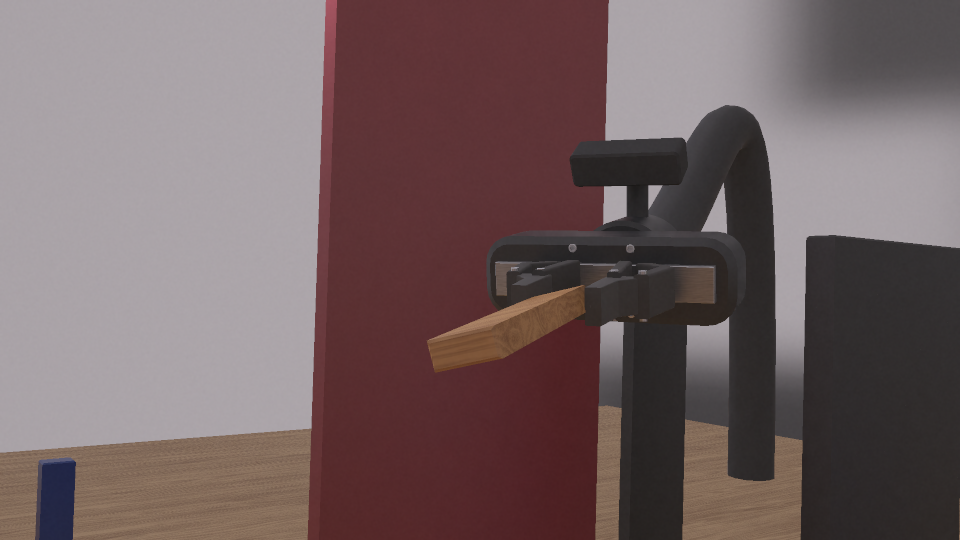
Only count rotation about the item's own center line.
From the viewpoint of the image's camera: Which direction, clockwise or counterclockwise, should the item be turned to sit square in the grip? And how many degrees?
clockwise, 14.4 degrees
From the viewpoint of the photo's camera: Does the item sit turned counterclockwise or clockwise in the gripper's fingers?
counterclockwise
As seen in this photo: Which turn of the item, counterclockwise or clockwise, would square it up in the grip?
clockwise
